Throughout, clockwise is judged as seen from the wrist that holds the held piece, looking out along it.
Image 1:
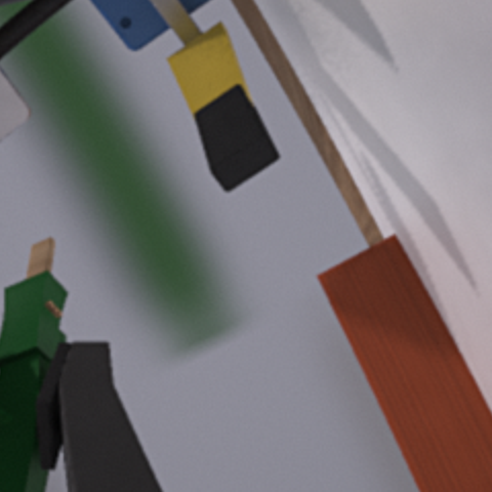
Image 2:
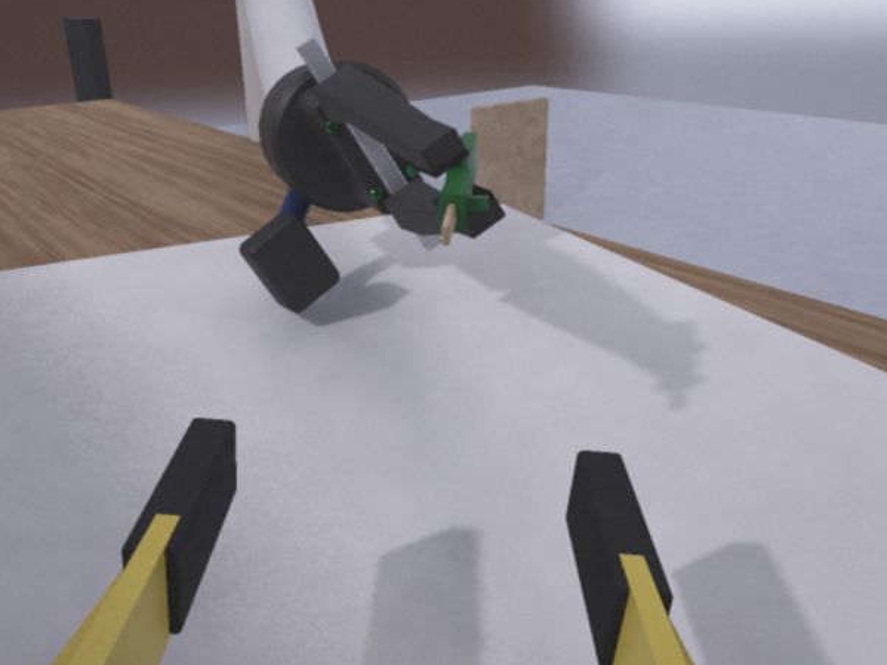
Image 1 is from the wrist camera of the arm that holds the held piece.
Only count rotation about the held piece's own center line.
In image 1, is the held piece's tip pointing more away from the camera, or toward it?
Away

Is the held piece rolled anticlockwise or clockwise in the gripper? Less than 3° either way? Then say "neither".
Anticlockwise
